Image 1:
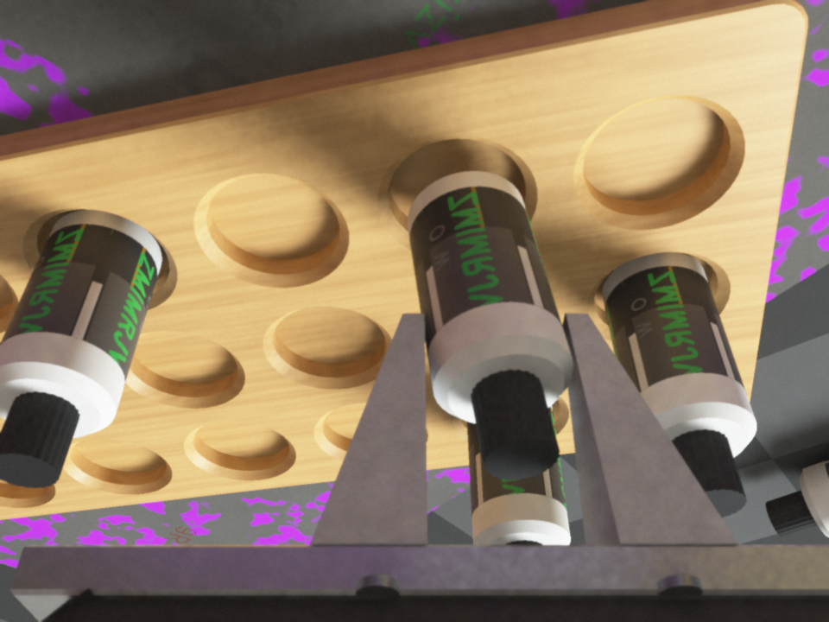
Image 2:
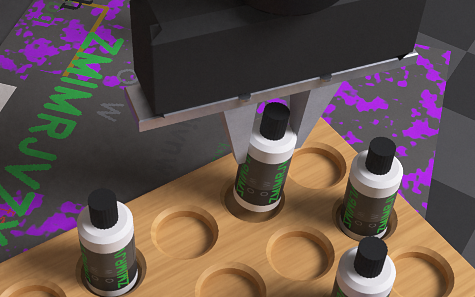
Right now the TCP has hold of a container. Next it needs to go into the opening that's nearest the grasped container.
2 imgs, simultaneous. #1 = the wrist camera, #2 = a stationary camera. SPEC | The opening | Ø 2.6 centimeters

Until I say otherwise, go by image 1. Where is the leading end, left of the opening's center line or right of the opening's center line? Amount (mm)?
right, 1 mm

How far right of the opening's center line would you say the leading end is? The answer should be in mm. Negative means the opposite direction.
1
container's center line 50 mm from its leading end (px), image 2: (275, 117)
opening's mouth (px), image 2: (252, 196)
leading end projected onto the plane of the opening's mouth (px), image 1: (464, 207)
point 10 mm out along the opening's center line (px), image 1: (459, 239)
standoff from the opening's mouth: 1 mm

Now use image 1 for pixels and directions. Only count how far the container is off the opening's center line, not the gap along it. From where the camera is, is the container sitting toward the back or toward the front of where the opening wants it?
back

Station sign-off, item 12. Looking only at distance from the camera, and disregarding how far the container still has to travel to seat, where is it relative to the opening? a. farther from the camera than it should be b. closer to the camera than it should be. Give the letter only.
a
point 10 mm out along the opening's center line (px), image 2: (253, 182)
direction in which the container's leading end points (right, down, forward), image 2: [-0.14, 0.69, 0.71]

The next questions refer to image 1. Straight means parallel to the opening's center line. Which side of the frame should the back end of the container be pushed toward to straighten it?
Left

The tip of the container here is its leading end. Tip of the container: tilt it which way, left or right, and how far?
6° to the right
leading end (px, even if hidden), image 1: (464, 211)
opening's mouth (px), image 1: (457, 202)
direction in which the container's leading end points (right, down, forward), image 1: [-0.11, -0.74, 0.66]
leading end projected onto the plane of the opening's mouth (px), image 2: (256, 197)
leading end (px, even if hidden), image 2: (256, 196)
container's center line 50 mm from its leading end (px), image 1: (516, 436)
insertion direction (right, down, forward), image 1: [0.00, -0.75, 0.66]
